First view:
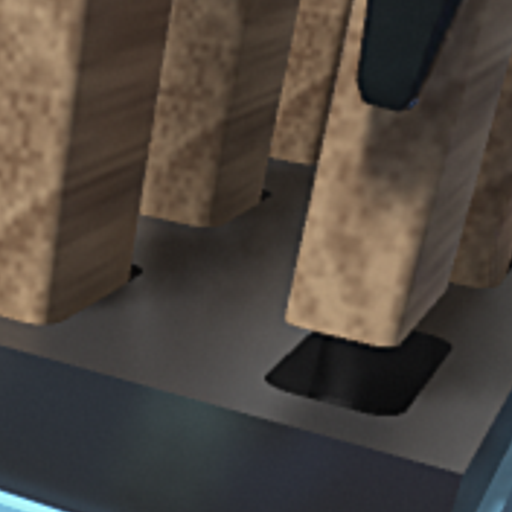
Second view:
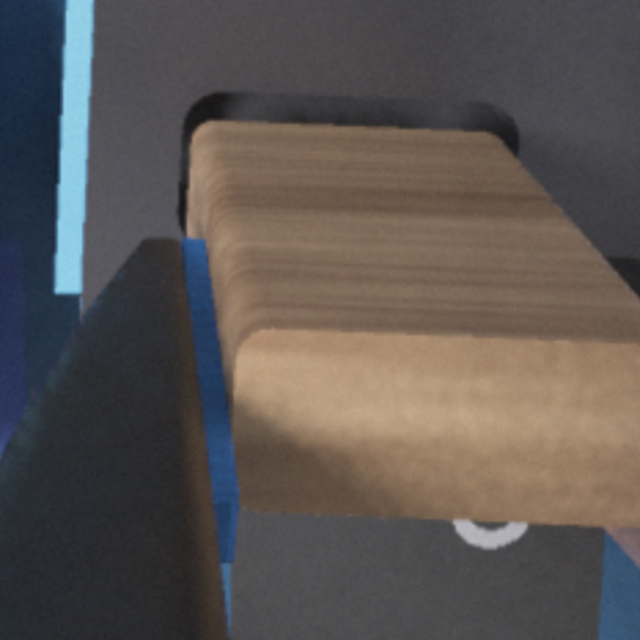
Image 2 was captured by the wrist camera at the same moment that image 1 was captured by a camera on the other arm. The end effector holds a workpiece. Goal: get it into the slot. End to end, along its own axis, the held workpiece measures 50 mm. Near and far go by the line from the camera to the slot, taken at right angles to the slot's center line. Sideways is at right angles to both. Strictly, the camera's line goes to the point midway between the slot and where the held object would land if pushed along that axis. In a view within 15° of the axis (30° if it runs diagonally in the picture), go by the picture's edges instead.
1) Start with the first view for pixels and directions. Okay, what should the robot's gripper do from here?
It's lined up and straight, so push it straight in.
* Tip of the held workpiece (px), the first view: (369, 302)
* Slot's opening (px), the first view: (362, 361)
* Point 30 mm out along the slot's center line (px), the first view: (437, 65)
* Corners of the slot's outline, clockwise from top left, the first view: (255, 384), (333, 311), (458, 341), (398, 422)
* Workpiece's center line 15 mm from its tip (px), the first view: (405, 155)
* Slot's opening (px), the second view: (347, 177)
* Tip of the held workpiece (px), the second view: (344, 191)
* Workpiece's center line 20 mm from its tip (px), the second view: (381, 266)
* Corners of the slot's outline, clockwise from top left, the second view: (184, 89), (523, 104), (505, 263), (175, 249)
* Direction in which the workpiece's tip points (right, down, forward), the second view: [0.01, -0.28, 0.96]
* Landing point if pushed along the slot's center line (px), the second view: (334, 170)
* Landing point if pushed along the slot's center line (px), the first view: (354, 363)
